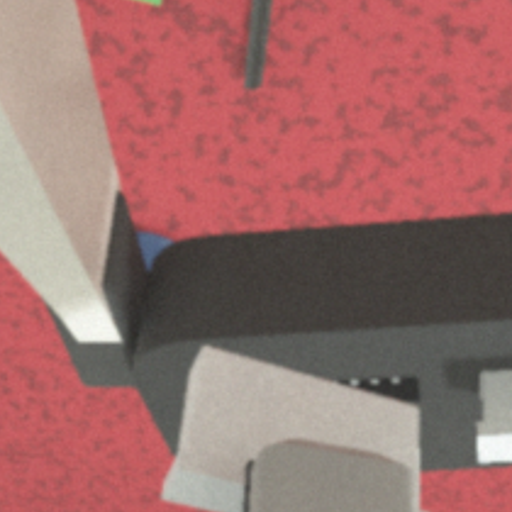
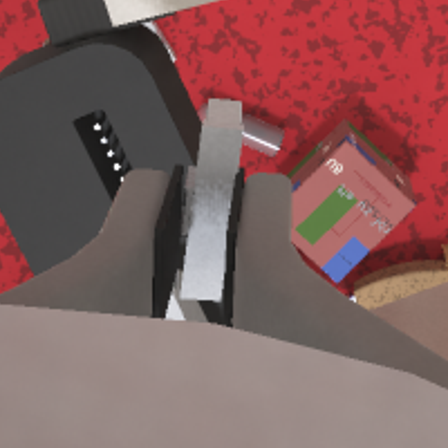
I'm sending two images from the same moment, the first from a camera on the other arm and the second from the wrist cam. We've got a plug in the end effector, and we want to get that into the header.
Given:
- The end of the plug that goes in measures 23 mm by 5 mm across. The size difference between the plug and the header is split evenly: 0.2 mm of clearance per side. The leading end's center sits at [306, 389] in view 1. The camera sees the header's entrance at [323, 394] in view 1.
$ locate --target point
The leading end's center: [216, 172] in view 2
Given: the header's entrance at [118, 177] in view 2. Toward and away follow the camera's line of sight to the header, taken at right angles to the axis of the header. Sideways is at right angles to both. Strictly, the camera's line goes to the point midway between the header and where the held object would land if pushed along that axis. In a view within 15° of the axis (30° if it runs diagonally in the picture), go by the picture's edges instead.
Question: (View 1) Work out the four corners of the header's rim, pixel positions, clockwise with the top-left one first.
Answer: [223, 387], [418, 376], [421, 401], [233, 412]
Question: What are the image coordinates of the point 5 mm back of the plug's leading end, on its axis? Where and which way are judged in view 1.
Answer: [303, 429]
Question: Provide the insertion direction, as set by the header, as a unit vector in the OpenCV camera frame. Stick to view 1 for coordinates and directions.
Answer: [0.01, -0.86, 0.51]
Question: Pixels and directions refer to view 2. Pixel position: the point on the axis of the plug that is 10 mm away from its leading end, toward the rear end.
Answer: [213, 200]
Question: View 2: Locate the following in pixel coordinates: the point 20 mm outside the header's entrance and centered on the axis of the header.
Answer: [89, 236]
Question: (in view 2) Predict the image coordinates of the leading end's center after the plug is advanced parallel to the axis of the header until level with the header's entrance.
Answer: [222, 142]
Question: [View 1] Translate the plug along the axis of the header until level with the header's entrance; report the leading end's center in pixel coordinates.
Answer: [311, 299]
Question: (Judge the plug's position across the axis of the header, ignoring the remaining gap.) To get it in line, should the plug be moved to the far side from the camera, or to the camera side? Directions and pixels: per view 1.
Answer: To the far side from the camera, 18 mm.
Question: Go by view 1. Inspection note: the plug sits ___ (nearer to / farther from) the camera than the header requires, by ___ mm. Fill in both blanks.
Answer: Nearer to, 18 mm
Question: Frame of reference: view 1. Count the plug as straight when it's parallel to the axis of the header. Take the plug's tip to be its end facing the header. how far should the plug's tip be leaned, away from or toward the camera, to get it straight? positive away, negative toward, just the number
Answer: -3°
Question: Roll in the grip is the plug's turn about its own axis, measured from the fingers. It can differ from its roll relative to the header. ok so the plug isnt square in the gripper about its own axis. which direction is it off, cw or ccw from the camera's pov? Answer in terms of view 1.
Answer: cw
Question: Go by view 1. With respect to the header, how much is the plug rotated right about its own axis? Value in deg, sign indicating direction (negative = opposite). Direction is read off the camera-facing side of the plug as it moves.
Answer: 31
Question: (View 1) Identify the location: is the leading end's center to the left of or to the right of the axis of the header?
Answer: left
